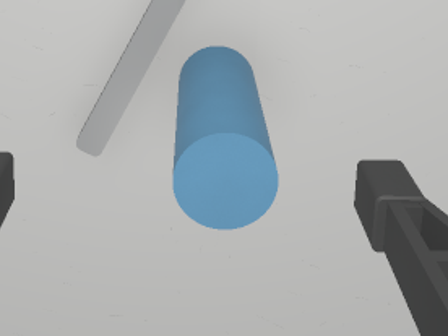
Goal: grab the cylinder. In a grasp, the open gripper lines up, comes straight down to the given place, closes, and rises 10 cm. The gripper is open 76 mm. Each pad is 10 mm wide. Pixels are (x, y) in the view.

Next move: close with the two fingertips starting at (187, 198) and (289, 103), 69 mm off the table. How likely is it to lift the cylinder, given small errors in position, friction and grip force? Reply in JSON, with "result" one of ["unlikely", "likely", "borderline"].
{"result": "borderline"}
